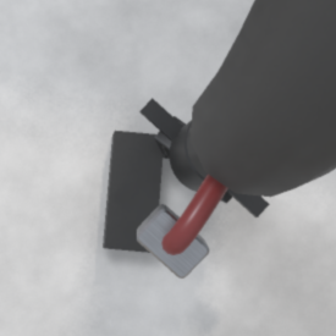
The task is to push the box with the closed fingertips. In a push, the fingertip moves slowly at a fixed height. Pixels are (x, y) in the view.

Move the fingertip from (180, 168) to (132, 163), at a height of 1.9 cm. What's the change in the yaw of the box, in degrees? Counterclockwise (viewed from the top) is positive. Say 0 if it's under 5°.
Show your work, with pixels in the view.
In the view, it goes mostly left.
The center of mass is at (133, 192).
The push's line passes above the center of mass.
Pushing left, above the center of mass, turns it counterclockwise.
Answer: 38
